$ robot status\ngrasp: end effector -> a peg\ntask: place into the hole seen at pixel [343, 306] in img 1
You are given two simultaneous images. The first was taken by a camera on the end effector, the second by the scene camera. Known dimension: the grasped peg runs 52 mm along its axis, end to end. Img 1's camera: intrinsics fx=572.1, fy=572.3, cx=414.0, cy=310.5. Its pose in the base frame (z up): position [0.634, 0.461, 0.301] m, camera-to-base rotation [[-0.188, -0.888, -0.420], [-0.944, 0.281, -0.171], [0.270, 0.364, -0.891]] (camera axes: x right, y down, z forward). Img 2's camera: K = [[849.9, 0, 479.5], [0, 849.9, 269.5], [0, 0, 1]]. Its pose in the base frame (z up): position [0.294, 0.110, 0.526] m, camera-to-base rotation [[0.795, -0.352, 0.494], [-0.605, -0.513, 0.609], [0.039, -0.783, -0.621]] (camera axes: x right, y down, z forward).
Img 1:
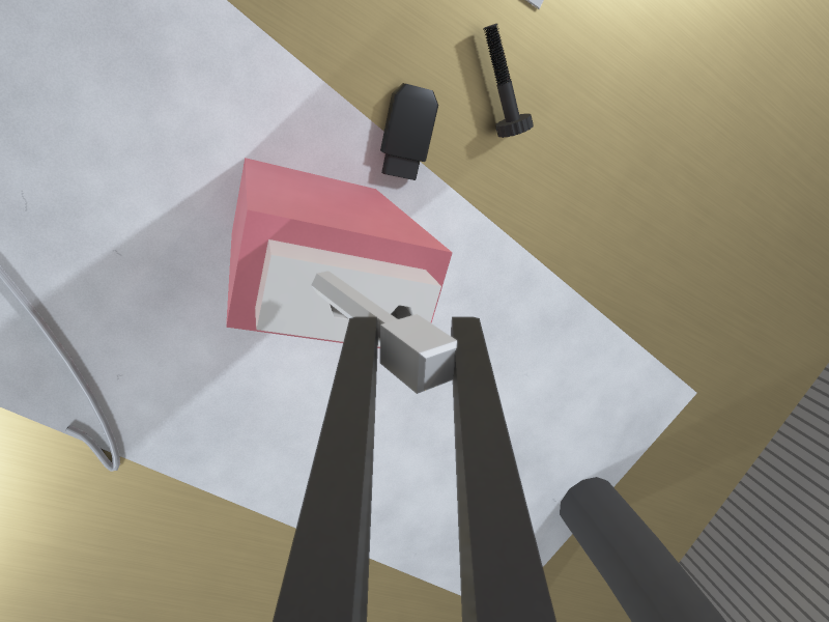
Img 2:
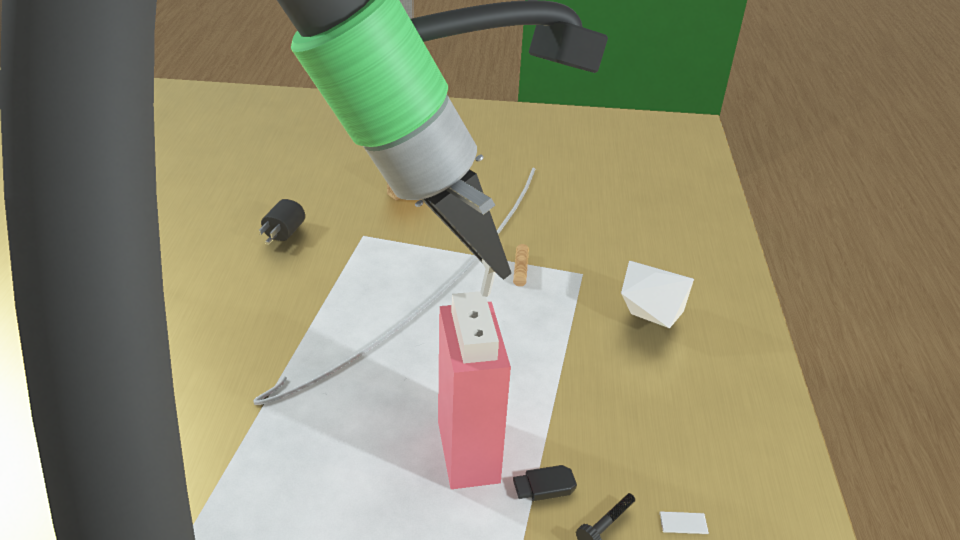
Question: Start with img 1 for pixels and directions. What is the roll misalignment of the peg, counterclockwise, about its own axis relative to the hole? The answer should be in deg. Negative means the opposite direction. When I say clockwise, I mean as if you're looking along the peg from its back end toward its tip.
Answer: +15
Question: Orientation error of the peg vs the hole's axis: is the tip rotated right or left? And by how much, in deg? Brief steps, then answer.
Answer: Tip at (322, 282)
50 mm back along its center line: (433, 364)
If it were straight, that would be at (354, 363)
The difference has a component of 74.0 px right
At about 4.88 px/mm, that's 74.0 / 4.88 = 15.2 mm
Its back end leans asin(15.2 / 50) = 18° that way, so its tip points left
Answer: 18° left
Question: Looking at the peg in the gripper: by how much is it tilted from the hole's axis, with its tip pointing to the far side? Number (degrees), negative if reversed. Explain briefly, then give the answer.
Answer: Tip at (322, 282)
50 mm back along its center line: (433, 364)
If it were straight, that would be at (354, 363)
The difference has a component of 41.0 px to the far side
At about 4.23 px/mm, that's 41.0 / 4.23 = 9.7 mm
Its back end leans asin(9.7 / 50) = 11° that way, so its tip points to the near side
Answer: -11
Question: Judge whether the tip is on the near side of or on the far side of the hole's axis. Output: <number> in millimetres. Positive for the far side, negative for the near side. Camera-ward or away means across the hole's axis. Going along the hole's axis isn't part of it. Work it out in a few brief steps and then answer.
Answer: Img 1: tip at (322, 282), hole at (343, 306)
Img 2: tip at (485, 292), hole at (473, 314)
Let g be the gap along the axis, d the offset away from img 1's camera, and s the offset to the right in img 1
s ≈ -2.7 mm
In img 1 it looks -8.5 mm out along the axis: 0.39 g + 0.92 d + 0.02 s = -8.5
In img 2 it looks 15.0 mm out along the axis: 0.75 g - 0.47 d - 0.46 s = 15.0
Solving: g = 9.9 mm, d = -13.4 mm
Answer: -13.4
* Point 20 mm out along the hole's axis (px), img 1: (355, 333)
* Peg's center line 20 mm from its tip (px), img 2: (488, 278)
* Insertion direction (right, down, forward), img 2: [-0.04, 0.78, 0.62]
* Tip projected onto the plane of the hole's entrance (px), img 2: (484, 303)
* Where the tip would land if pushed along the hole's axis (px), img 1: (318, 271)
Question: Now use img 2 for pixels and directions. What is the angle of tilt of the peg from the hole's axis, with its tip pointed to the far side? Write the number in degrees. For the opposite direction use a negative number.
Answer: +21
